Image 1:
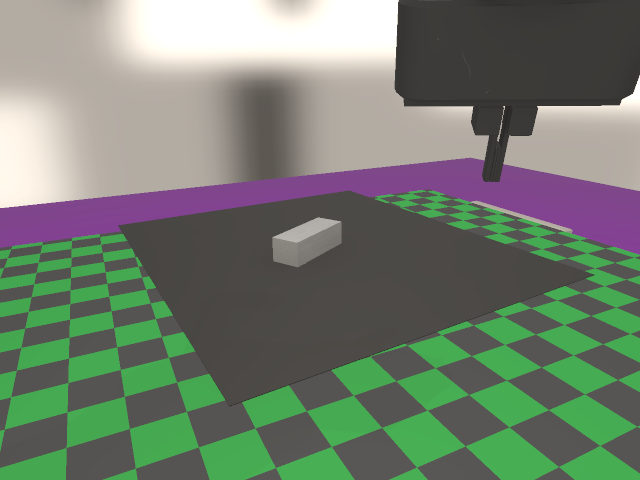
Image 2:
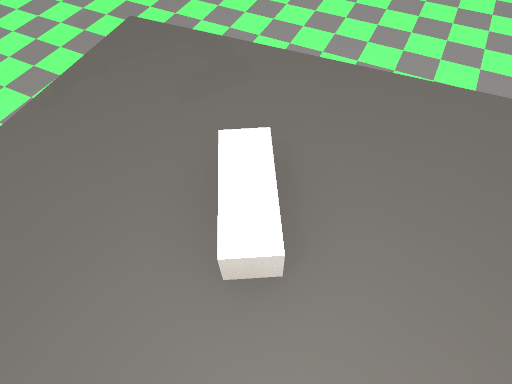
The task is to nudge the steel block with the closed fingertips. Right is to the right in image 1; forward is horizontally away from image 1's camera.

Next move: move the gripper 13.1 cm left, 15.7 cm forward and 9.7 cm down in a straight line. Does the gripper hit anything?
Yes.
